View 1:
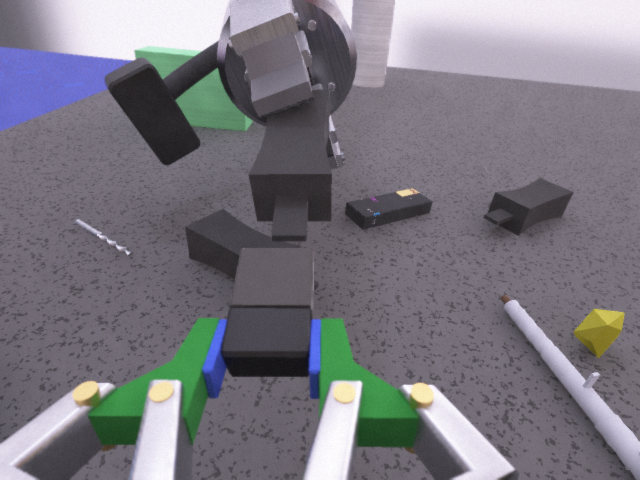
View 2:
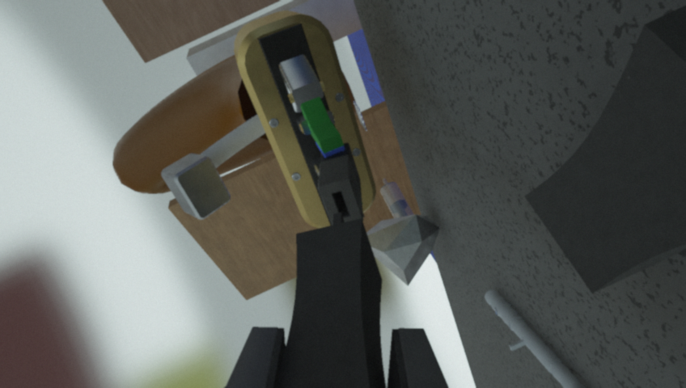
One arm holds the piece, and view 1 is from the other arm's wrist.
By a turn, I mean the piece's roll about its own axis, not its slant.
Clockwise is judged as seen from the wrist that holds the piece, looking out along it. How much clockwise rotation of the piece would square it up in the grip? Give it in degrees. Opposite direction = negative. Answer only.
+17
